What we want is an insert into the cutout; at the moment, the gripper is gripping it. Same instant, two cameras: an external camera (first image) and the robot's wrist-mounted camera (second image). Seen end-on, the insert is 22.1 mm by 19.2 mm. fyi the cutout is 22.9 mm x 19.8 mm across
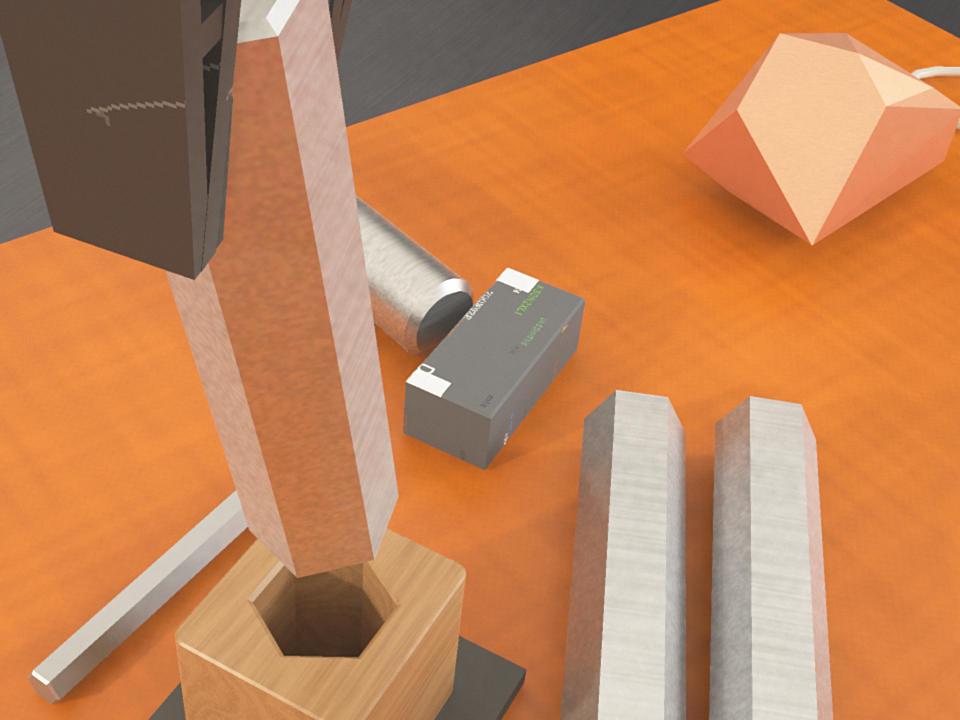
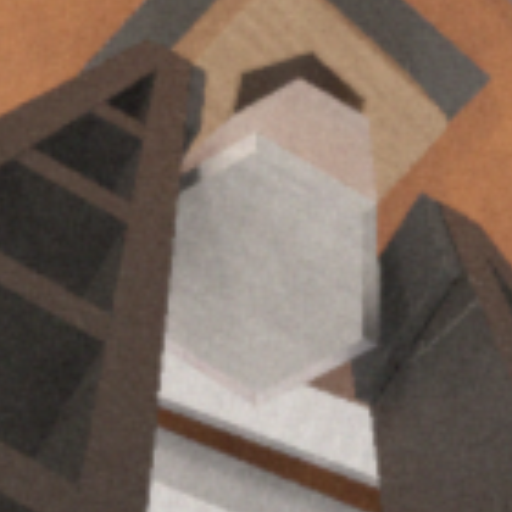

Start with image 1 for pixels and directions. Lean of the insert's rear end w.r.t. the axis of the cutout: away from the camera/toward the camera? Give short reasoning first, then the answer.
If it were straight, the insert would be seen about 40° from end-on
It's seen about 32° from end-on
Its rear end leans 40 - 32 = 8° toward the camera, so its leading end points away from the camera
Answer: Toward

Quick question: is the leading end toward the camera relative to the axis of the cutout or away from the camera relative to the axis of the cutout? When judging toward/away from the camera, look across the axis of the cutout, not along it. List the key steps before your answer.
Image 1: leading end at (325, 517), cutout at (325, 601)
Image 2: leading end at (300, 155), cutout at (296, 122)
Let g be the gap along the axis, d the offset away from image 1's camera, and s the offset to the right in image 1
s ≈ 0.1 mm
In image 1 it looks 12.1 mm out along the axis: 0.6 g + 0.8 d = 12.1
In image 2 it looks -1.2 mm across the axis (right is positive): 0.86 d - 0.51 s = -1.2
Solving: g = 21.9 mm, d = -1.3 mm
Answer: Toward

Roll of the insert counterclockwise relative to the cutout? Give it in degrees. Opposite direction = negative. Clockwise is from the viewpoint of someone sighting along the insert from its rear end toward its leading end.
13
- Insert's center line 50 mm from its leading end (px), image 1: (273, 292)
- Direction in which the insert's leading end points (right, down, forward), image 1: [0.03, 0.62, 0.78]
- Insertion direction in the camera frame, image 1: [-0.08, 0.74, 0.67]
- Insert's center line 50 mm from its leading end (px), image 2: (283, 201)
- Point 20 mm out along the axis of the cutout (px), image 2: (308, 153)
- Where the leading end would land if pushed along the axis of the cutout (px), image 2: (287, 121)
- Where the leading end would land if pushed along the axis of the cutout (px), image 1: (325, 608)

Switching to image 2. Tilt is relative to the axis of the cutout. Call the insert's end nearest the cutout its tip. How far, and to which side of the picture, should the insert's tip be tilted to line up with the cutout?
8° to the left

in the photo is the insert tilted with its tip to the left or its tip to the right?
right

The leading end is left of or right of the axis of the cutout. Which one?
Left

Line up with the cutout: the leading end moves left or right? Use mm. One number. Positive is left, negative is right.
-1.4
